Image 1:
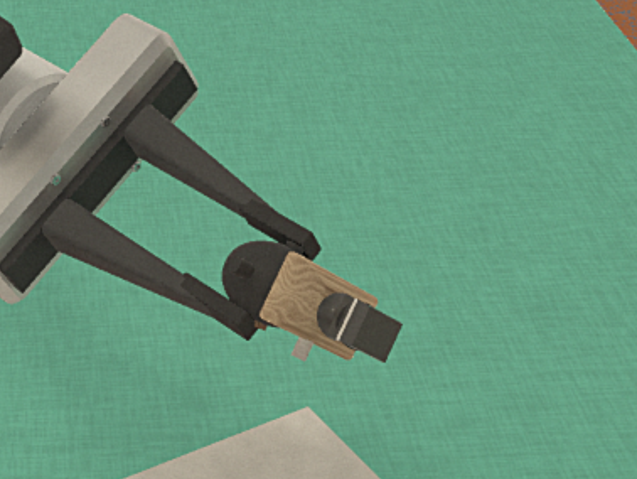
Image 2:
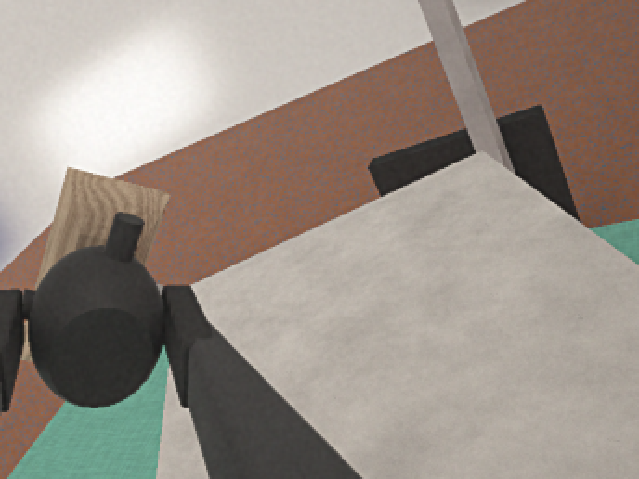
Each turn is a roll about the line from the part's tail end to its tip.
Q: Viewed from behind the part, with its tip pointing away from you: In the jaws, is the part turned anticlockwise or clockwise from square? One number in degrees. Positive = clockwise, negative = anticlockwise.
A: 17
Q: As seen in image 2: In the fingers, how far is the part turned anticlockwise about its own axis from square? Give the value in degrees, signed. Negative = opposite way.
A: -17
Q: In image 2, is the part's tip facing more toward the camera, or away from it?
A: Away
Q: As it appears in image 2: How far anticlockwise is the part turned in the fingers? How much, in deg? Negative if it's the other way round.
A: -17
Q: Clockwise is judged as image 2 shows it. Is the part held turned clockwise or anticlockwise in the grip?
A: Clockwise
